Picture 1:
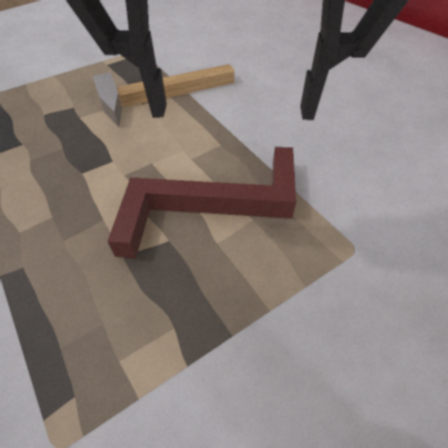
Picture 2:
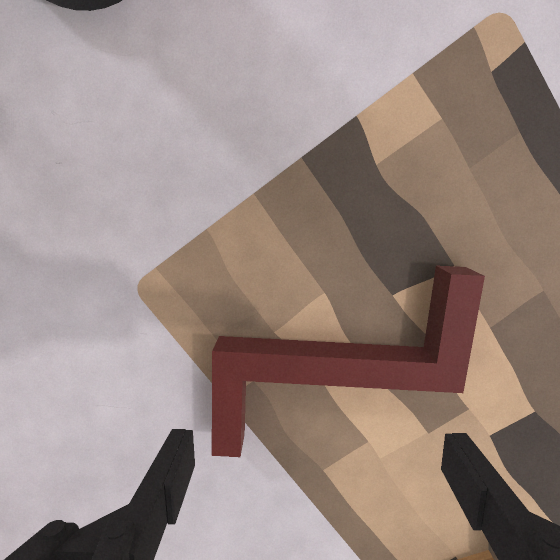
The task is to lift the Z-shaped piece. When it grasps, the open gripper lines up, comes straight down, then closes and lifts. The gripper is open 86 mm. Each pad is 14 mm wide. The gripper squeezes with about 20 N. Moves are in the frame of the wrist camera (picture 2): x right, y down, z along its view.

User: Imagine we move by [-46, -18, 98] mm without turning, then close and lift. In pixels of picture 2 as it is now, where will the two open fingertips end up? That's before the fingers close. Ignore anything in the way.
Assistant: [155, 347] and [297, 348]

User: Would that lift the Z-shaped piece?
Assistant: No.

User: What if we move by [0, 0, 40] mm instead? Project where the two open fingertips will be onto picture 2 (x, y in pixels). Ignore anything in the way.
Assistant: [213, 409] and [404, 411]

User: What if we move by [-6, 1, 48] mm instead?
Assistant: [203, 404] and [385, 406]

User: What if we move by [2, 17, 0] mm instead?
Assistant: [199, 495] and [447, 500]

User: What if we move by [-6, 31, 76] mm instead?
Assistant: [215, 443] and [372, 445]
